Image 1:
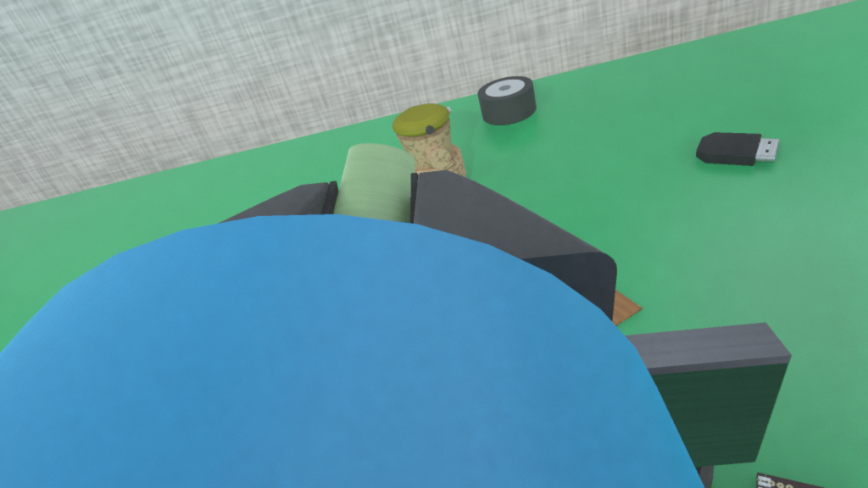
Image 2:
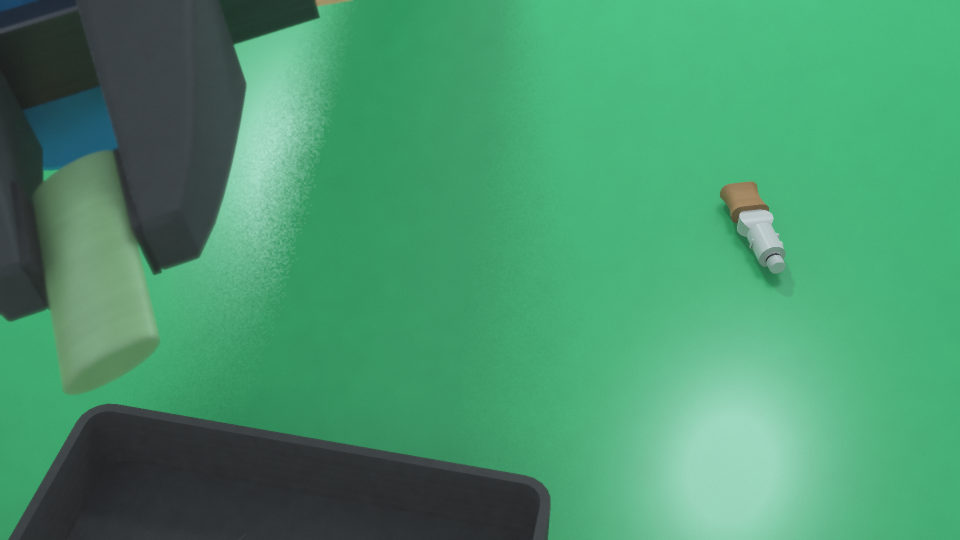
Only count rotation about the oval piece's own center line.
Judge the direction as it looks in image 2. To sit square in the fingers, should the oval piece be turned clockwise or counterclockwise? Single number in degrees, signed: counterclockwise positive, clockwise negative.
-17

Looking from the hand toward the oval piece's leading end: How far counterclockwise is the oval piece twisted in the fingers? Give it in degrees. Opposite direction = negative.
-17
